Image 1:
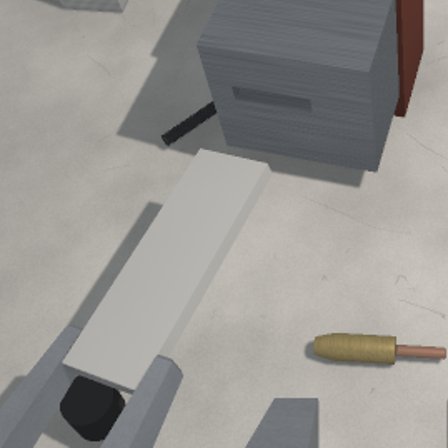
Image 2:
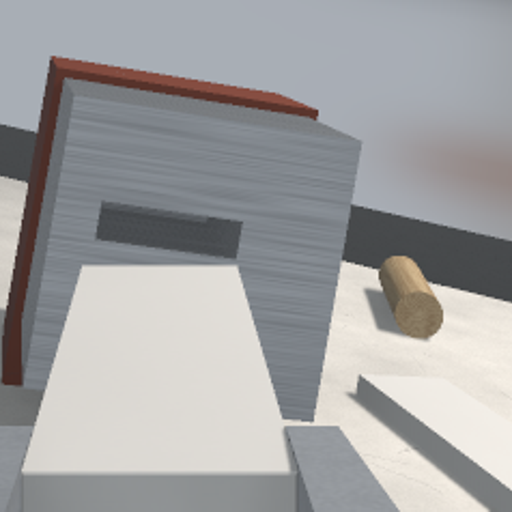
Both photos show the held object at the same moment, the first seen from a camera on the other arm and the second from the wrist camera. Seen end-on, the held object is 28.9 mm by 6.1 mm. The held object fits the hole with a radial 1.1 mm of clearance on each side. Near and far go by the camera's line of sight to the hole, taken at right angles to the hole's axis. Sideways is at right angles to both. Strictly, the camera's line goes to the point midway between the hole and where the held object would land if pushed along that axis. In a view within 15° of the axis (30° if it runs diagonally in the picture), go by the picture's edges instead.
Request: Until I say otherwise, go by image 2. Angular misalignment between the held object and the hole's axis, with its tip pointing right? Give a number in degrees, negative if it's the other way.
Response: 7

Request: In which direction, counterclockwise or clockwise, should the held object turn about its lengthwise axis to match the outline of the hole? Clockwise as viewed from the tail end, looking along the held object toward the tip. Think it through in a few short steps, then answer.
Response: Across its tip, its midline runs from (82, 281) to (236, 281)
Matched to the hole, that would run from (83, 268) to (235, 295)
So it's rolled about 10° counterclockwise
So: clockwise

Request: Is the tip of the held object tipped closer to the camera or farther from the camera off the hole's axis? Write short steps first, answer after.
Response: Tip at (159, 281)
50 mm back along its center line: (159, 380)
If it were straight, that would be at (211, 386)
The difference has a component of 30.6 px closer to the camera
At about 6.98 px/mm, that's 30.6 / 6.98 = 4.4 mm
Its tail end leans asin(4.4 / 50) = 5° that way, so its tip points farther from the camera
So: farther
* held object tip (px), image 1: (236, 160)
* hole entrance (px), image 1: (272, 99)
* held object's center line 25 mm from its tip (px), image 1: (201, 217)
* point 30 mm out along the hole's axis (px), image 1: (245, 164)
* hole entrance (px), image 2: (169, 230)
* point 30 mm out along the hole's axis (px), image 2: (194, 269)
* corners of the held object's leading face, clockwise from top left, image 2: (82, 265), (236, 265), (236, 298), (82, 298)
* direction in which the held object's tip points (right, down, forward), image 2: [0.00, 0.00, 1.00]
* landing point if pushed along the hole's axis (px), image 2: (141, 245)
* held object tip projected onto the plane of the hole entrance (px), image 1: (260, 103)

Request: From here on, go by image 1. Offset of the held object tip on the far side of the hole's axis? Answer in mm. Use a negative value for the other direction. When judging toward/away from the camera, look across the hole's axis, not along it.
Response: 5.7
